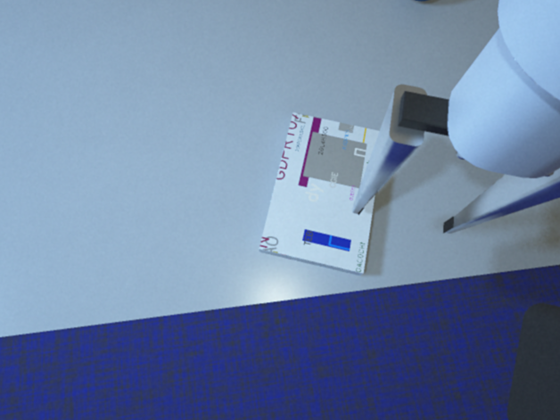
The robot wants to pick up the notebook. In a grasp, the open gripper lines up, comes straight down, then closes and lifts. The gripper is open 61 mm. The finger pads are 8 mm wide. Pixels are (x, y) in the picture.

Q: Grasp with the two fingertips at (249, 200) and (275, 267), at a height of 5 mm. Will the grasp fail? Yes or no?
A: Yes
